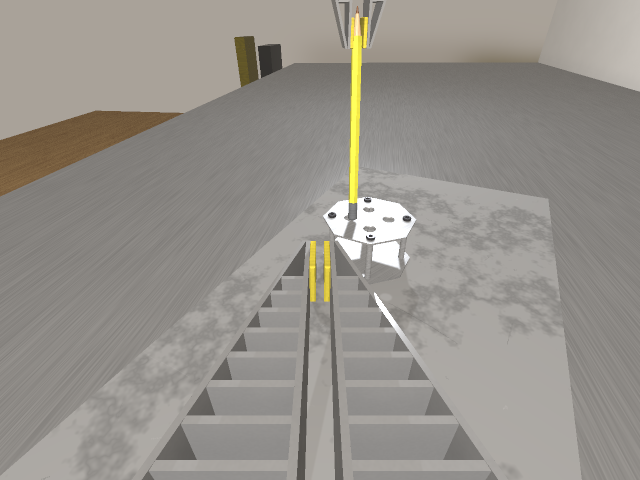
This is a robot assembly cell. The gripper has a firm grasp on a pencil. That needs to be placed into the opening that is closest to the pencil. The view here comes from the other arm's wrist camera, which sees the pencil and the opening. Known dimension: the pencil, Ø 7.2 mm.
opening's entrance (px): (350, 217)
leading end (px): (352, 219)
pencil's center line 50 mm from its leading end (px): (354, 156)
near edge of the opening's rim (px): (350, 220)
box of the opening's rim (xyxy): [345, 215, 355, 220]
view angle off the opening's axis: 60 degrees
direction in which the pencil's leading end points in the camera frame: [0.02, 0.93, 0.38]
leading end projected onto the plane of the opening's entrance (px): (352, 221)

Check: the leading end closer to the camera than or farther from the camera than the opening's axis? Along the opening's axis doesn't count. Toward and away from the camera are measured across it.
closer

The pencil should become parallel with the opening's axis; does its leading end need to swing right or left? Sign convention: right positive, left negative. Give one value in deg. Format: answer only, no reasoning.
-1

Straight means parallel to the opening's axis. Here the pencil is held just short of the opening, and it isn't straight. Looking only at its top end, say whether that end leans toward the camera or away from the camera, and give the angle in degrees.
Away from the camera, 12°

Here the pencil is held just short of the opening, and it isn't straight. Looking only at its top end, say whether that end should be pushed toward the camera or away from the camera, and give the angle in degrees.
Toward the camera, 12°
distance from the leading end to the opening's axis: 5.9 mm
